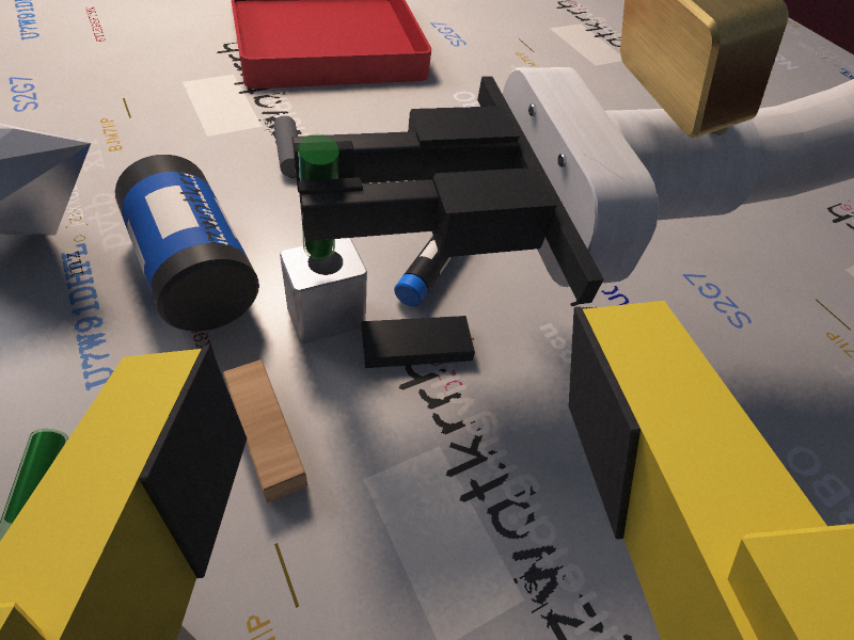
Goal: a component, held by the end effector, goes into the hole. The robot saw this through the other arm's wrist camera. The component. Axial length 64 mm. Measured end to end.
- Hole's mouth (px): [325, 262]
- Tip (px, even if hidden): [319, 248]
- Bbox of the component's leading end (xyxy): [304, 236, 333, 259]
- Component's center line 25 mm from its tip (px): [319, 214]
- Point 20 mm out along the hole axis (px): [324, 231]
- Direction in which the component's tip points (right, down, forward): [-0.17, 0.44, 0.88]
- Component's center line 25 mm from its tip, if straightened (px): [316, 205]
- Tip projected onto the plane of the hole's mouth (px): [320, 268]
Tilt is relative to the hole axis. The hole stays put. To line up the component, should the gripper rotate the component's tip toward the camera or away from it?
Rotate the tip 12° toward the camera.
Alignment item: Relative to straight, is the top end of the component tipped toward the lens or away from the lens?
The top end is tipped 12° toward the lens.
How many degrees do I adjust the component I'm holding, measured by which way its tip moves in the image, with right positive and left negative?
2°
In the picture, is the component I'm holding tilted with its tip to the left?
Yes
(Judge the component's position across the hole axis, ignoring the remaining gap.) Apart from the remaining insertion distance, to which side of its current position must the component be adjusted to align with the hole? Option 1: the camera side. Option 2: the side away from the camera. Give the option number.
2
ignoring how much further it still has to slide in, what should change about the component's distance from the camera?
make it farther
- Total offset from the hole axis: 0.0049 m
